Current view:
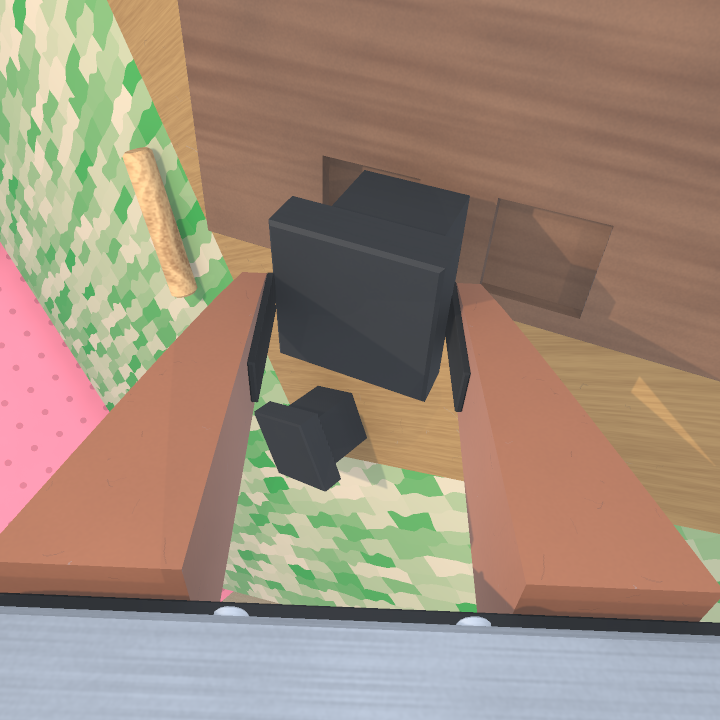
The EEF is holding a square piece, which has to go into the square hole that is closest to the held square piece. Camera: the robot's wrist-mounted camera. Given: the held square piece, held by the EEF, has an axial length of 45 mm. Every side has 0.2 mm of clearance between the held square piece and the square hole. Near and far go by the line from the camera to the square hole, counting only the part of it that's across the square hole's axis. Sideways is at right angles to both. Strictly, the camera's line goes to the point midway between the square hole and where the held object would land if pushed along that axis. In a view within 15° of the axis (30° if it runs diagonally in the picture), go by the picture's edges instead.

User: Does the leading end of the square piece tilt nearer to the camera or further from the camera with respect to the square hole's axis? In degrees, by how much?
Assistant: 2° nearer
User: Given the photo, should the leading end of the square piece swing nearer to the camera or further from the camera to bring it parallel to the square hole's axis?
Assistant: further
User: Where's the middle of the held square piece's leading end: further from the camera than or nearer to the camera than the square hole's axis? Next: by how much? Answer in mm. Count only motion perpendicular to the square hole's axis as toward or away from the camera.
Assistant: 11 mm nearer
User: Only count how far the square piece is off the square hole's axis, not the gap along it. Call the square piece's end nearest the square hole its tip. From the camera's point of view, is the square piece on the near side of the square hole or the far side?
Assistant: The near side.
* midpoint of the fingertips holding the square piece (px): (360, 295)
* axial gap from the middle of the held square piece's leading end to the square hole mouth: 7 mm
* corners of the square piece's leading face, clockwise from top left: (364, 169), (470, 195), (454, 286), (361, 260)
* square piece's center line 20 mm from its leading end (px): (386, 265)
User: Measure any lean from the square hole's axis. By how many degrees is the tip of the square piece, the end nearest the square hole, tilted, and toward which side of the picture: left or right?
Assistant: 2° to the left
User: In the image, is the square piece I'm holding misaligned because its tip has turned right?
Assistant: No
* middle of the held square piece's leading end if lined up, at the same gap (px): (358, 224)
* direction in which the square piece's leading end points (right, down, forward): [0.40, -0.64, 0.65]
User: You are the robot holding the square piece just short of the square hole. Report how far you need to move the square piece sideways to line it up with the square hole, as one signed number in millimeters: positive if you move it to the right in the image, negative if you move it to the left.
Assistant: -14 mm
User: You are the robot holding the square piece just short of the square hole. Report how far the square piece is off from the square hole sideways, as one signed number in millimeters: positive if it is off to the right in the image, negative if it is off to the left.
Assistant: +14 mm
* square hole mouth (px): (367, 214)
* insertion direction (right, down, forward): [0.41, -0.60, 0.69]
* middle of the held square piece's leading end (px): (411, 230)
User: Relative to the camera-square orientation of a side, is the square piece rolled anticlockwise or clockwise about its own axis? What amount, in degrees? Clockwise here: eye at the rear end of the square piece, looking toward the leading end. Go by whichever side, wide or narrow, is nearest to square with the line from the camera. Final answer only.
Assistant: 25° anticlockwise
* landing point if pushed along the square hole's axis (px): (419, 220)
